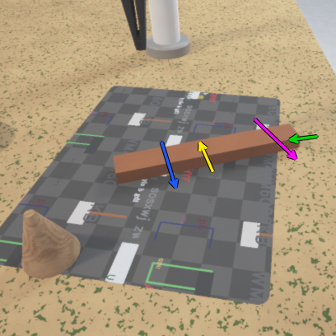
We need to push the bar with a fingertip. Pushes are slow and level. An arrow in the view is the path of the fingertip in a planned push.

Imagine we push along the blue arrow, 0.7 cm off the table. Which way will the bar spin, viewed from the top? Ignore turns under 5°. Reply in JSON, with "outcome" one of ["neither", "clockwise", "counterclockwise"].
{"outcome": "counterclockwise"}
